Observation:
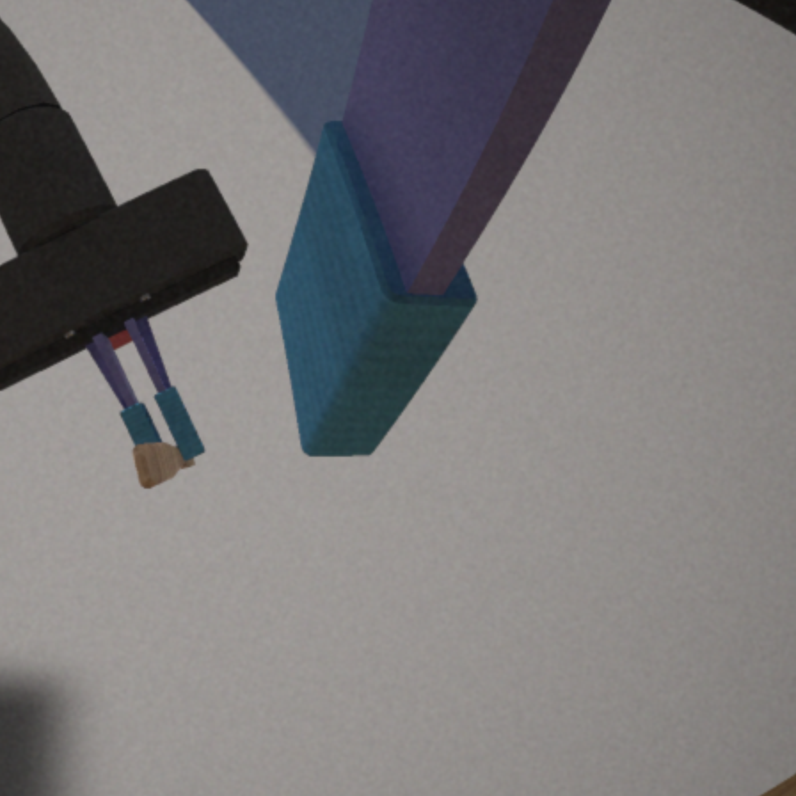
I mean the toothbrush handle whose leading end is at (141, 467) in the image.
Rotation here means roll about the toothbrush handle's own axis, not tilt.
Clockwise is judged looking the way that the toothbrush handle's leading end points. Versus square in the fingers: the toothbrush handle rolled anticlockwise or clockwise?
anticlockwise
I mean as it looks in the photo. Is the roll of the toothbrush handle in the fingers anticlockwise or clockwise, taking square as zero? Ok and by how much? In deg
11° clockwise
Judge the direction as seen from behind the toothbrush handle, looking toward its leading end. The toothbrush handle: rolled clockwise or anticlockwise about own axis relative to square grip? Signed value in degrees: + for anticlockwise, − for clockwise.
+11
